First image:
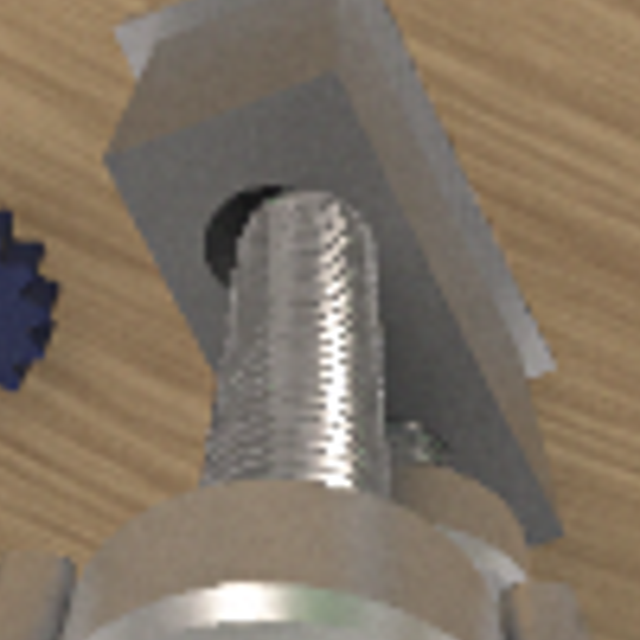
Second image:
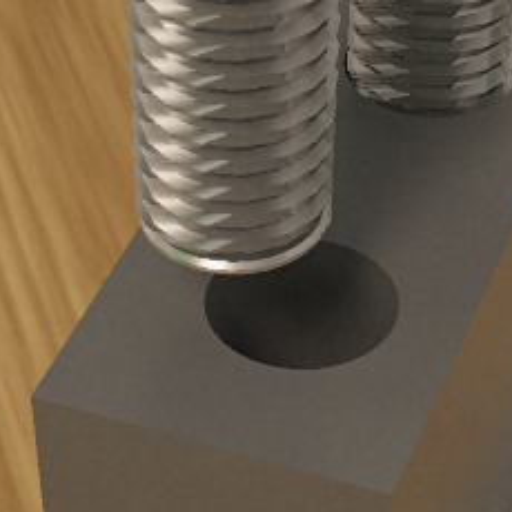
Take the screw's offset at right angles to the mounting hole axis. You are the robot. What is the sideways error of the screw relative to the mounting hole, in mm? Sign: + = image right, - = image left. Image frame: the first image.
+5.4 mm
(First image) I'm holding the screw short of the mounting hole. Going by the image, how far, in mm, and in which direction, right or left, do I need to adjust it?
5.4 mm, left
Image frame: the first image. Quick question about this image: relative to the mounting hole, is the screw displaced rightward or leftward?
It's displaced rightward.
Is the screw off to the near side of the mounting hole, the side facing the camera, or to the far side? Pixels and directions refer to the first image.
near
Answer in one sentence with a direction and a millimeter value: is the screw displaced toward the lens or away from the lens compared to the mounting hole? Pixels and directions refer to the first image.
It is displaced 4.6 mm toward the lens.
